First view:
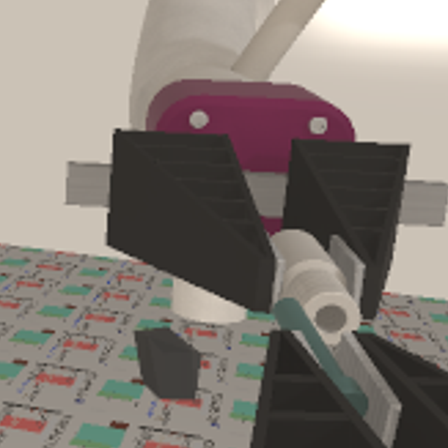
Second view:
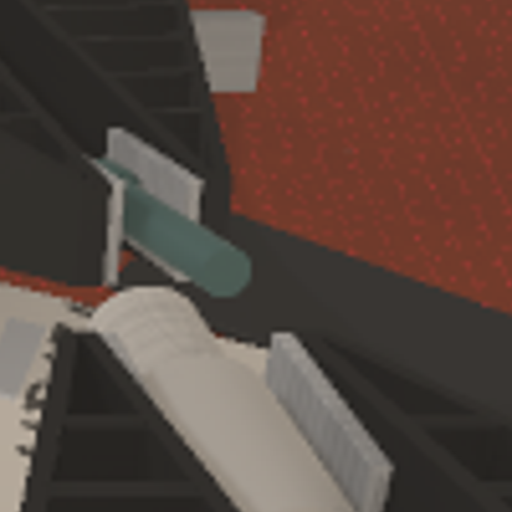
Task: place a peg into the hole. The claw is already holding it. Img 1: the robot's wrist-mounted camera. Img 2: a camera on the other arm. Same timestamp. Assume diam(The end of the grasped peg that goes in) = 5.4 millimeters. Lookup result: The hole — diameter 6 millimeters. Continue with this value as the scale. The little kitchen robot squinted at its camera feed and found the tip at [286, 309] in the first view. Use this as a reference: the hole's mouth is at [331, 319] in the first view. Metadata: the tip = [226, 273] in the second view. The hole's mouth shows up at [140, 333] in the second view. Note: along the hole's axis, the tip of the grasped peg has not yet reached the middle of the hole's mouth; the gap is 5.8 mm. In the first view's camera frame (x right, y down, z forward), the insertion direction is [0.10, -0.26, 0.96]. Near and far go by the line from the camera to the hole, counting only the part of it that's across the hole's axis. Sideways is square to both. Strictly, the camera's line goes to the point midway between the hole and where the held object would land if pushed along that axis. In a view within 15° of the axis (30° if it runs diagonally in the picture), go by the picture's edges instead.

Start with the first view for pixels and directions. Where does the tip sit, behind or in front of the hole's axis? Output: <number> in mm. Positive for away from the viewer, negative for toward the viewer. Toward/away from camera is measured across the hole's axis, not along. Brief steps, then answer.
The first view: tip at [286, 309], hole at [331, 319]
The second view: tip at [226, 273], hole at [140, 333]
Let g be the gap along the axis, d the offset away from the first view's camera, and s the offset to the right in the first view
s ≈ -6.1 mm
In the first view it looks -5.6 mm out along the axis: 0.44 g + 0.9 d + 0.03 s = -5.6
In the second view it looks 1.4 mm out along the axis: 0.59 g - 0.3 d + 0.75 s = 1.4
Solving: g = 5.7 mm, d = -8.8 mm
So: -8.8
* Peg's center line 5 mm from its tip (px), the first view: [295, 323]
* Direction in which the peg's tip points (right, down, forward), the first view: [-0.02, -0.42, 0.91]
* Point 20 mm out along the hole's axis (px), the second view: [84, 239]
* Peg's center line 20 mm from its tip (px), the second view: [137, 214]
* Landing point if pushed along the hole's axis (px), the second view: [247, 301]
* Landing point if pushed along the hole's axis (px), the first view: [280, 298]
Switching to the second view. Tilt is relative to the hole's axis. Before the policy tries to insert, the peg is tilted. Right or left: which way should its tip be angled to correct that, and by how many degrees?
Left, 11 degrees
